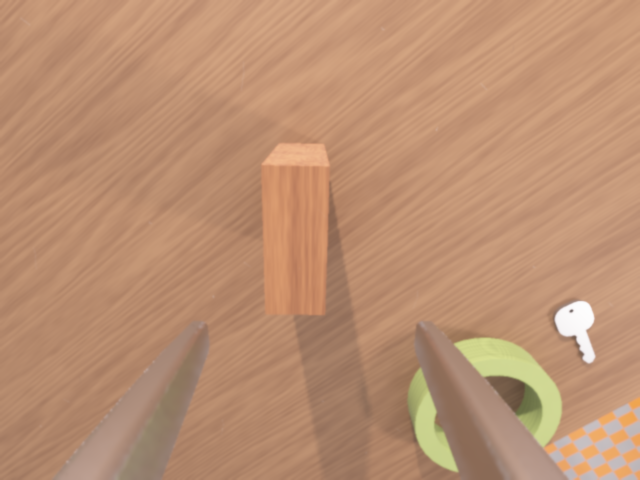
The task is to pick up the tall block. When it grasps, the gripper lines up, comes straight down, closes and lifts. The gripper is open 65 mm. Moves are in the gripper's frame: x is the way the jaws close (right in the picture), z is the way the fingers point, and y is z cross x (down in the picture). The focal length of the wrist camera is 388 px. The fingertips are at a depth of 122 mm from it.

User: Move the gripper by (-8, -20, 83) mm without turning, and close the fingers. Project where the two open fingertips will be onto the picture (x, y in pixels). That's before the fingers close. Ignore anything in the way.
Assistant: (230, 206) and (361, 207)

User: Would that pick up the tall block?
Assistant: Yes.
